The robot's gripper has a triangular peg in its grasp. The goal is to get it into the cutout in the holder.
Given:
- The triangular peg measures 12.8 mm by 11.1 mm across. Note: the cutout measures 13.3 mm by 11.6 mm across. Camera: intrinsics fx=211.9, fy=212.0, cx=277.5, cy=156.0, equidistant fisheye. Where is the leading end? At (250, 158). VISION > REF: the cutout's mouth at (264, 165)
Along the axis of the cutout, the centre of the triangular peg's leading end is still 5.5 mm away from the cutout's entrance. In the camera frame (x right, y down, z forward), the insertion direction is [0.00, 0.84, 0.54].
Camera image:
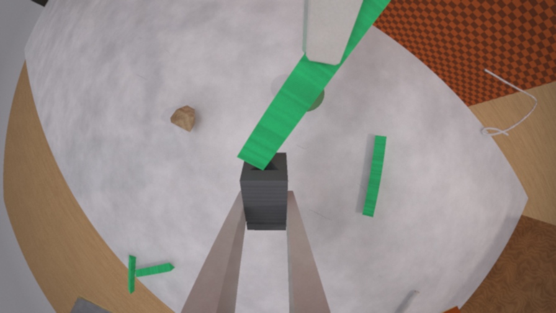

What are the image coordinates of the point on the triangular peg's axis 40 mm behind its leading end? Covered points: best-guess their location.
(304, 81)
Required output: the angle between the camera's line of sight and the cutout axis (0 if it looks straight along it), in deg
55 deg
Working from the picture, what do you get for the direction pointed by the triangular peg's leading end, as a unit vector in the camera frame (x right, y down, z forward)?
[-0.53, 0.70, 0.47]
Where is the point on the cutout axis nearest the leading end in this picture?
(264, 155)
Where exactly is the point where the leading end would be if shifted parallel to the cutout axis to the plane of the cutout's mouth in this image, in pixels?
(251, 169)
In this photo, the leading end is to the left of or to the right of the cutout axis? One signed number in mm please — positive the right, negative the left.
-6
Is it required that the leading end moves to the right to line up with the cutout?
Yes
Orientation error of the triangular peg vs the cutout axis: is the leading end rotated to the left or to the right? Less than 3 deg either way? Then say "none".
Left
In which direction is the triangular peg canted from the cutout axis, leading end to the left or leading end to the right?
Left
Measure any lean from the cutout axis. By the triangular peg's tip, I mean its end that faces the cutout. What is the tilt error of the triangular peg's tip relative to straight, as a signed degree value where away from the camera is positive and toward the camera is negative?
+5°
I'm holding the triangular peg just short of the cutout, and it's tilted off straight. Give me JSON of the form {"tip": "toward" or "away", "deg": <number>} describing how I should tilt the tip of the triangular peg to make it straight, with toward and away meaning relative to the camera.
{"tip": "toward", "deg": 5}
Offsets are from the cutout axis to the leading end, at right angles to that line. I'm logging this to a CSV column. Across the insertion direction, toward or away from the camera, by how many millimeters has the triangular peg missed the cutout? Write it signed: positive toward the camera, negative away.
2
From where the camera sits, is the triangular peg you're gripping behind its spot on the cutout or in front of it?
In front
